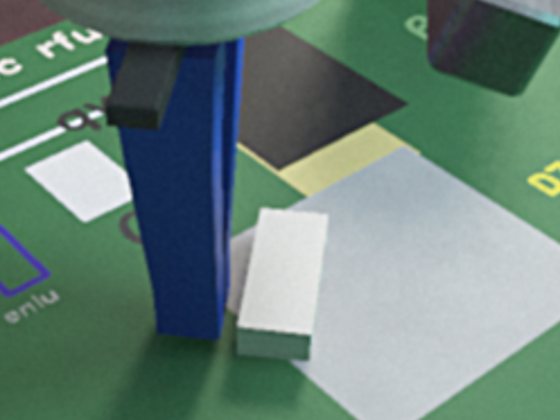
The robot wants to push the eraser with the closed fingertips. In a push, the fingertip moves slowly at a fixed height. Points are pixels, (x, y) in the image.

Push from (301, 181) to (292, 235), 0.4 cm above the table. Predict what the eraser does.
It slides along with almost no turn.
